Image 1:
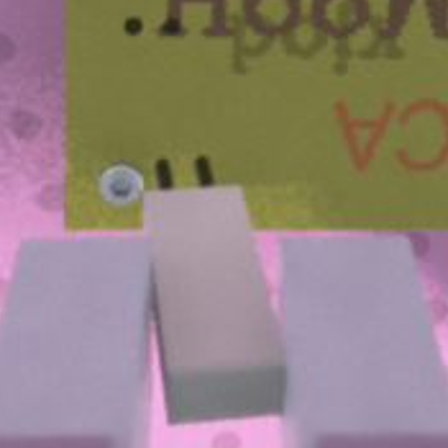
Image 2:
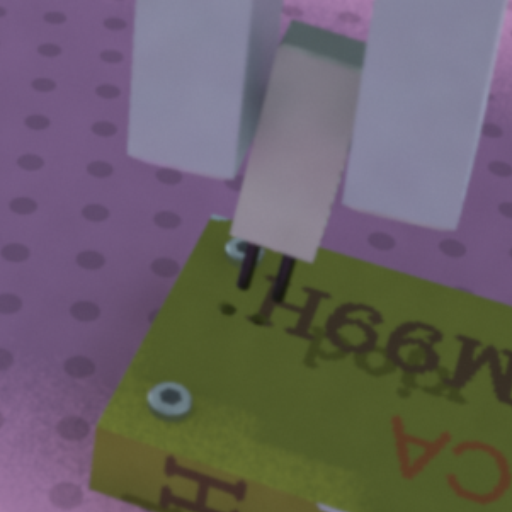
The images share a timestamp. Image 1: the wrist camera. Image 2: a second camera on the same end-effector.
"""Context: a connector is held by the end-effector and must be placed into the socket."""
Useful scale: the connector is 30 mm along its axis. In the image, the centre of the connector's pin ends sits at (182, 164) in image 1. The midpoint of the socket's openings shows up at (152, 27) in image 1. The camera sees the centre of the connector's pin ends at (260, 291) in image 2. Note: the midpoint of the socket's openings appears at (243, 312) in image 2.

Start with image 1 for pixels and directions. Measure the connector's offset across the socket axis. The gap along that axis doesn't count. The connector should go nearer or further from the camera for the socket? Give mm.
Nearer, 8.5 mm.
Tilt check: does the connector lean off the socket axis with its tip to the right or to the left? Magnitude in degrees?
left, 4 degrees
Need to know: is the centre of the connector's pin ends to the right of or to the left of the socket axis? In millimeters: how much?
right, 2.2 mm
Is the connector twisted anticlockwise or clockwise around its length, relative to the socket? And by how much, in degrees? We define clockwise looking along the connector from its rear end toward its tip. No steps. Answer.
anticlockwise, 2 degrees
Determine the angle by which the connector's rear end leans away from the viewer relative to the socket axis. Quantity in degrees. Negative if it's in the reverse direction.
2
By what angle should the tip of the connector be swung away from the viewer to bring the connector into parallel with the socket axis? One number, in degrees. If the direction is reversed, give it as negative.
2
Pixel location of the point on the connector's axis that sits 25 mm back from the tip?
(218, 350)
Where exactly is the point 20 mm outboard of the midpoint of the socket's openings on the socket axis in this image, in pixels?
(154, 125)
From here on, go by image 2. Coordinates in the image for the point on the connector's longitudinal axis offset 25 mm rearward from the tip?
(318, 87)
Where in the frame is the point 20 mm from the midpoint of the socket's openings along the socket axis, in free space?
(271, 162)
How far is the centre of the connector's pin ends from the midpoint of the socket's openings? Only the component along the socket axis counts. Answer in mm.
10.9 mm
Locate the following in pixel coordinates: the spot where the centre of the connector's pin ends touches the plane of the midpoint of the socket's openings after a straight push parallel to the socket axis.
(245, 372)
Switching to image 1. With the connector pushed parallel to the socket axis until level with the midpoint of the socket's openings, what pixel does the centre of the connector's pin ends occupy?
(178, 108)
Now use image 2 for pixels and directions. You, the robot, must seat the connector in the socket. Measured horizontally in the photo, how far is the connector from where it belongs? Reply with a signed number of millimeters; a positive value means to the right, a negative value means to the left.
+1.3 mm
